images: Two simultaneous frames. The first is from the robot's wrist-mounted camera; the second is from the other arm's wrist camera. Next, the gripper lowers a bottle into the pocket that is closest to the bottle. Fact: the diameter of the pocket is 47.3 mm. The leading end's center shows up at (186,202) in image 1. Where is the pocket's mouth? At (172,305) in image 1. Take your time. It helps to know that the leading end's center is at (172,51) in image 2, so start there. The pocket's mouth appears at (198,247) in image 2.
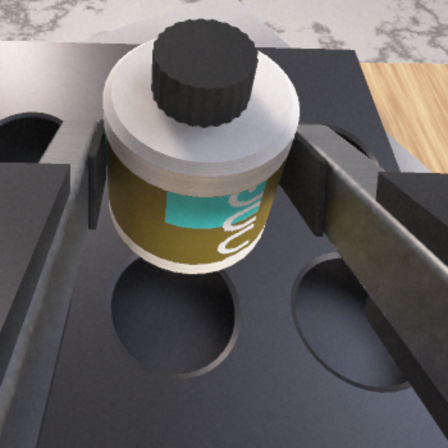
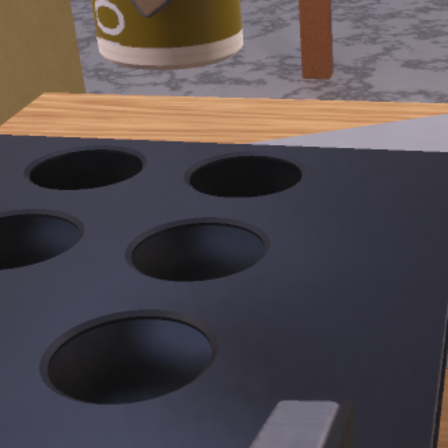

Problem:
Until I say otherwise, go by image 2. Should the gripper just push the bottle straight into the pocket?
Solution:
No. Shift the bottle 1 mm to the near side. Then push it straight in.
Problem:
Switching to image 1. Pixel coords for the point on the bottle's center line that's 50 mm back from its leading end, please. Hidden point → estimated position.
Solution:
(201,82)
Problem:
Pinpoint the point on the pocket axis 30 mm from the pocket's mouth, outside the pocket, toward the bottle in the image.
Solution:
(177,268)
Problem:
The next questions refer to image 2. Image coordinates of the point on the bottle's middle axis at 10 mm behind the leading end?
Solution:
(169,19)
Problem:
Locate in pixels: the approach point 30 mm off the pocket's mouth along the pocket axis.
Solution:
(188,168)
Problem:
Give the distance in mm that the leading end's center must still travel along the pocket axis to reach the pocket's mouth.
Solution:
69 mm
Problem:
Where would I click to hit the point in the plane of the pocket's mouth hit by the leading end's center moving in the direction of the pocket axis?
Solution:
(195,246)
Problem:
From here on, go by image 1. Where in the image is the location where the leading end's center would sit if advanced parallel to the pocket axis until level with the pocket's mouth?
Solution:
(173,302)
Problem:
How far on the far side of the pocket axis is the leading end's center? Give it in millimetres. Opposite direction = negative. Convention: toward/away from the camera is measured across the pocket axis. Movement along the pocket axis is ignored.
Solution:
1
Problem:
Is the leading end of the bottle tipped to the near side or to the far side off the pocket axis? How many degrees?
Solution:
0°
